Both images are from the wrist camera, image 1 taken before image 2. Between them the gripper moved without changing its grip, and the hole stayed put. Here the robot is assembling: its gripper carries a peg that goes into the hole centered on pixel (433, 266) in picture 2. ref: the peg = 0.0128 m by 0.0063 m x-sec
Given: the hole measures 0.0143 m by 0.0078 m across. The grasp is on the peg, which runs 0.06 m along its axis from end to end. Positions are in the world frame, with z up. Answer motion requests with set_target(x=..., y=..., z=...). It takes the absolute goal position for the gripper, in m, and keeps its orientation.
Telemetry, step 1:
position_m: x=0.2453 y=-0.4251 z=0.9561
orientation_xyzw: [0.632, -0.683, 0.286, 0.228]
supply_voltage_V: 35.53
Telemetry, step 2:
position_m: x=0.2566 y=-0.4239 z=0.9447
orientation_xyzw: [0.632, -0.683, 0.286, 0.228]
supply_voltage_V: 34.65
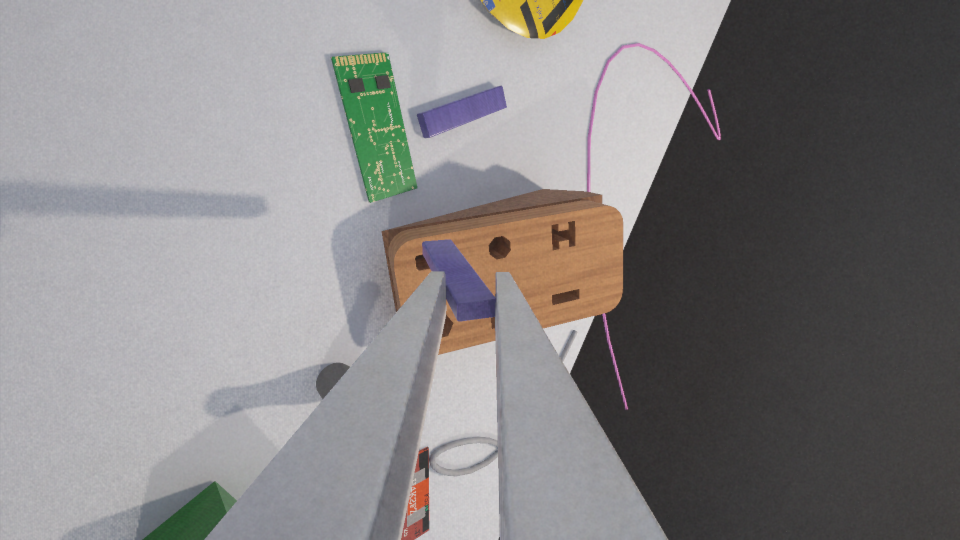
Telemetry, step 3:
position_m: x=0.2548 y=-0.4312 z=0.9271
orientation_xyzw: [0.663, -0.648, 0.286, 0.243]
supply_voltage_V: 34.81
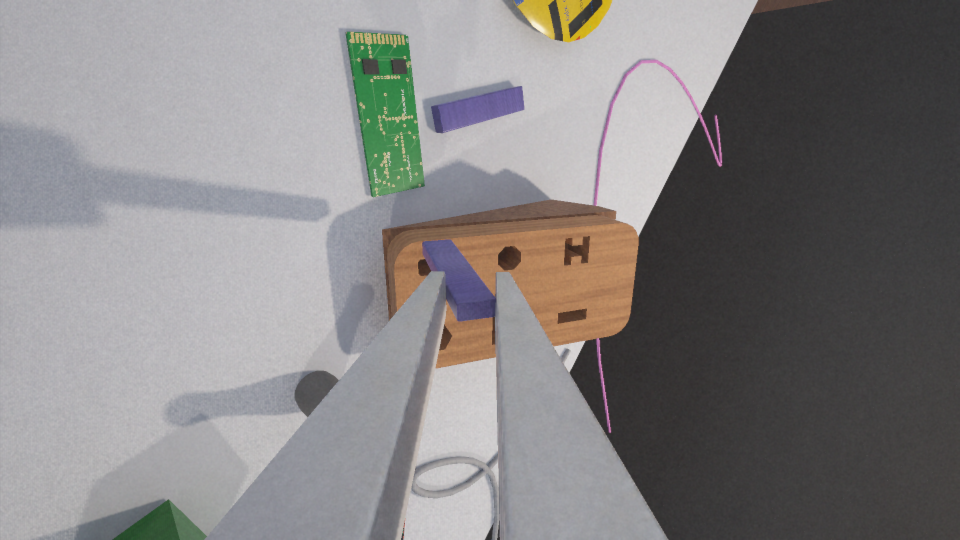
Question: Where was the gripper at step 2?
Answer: x=0.2566 y=-0.4239 z=0.9447
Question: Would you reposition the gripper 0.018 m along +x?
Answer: set_target(x=0.2728, y=-0.4312, z=0.9271)
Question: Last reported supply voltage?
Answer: 34.81 V
